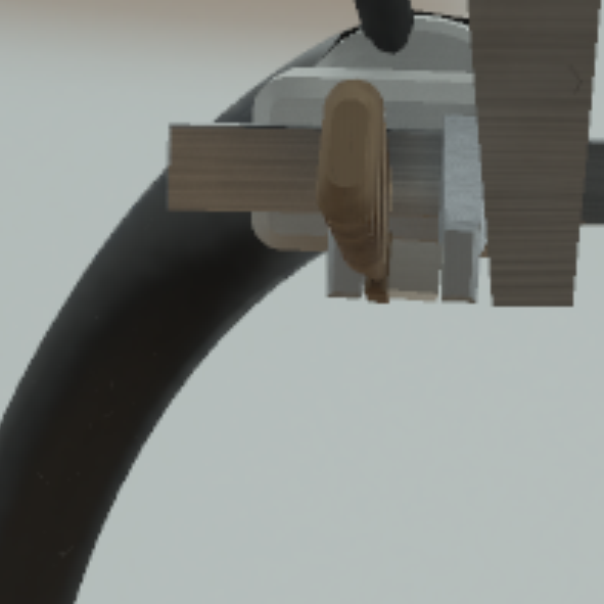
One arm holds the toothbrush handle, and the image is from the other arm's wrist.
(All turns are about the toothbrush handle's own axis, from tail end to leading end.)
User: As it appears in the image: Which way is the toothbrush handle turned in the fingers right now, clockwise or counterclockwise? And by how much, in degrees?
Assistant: 3 degrees clockwise

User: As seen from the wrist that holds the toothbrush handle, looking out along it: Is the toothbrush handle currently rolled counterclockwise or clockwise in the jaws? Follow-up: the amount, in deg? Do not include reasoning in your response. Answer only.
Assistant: 3 degrees counterclockwise
